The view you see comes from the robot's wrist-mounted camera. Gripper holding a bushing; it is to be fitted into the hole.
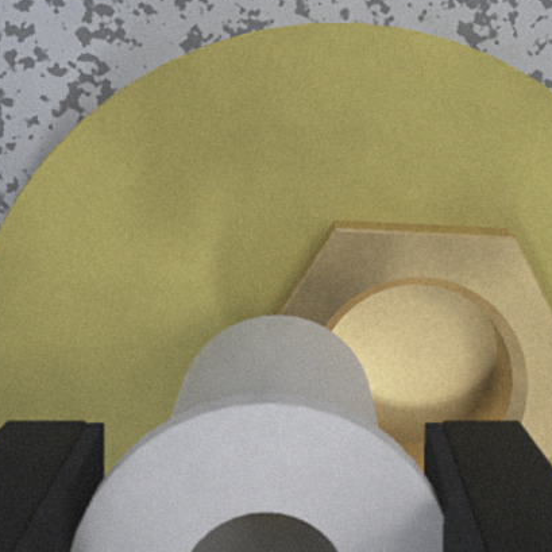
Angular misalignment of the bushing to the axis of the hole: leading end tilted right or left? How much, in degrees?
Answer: Left, 1°
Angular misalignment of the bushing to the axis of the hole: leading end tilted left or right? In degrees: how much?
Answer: Left, 1°
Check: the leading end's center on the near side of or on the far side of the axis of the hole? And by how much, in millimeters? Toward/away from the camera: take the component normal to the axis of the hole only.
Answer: Near side, 6.2 mm
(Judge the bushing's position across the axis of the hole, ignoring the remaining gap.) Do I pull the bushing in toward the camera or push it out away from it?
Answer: Push it out away from the camera, 6.2 mm.
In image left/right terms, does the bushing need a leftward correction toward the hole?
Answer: No
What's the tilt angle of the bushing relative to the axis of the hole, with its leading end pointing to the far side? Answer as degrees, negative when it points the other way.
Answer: 0
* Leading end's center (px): (275, 410)
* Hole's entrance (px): (417, 387)
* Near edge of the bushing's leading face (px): (264, 316)
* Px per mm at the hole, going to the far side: 5.9
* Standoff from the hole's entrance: 12.8 mm
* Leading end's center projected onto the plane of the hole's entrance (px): (279, 368)
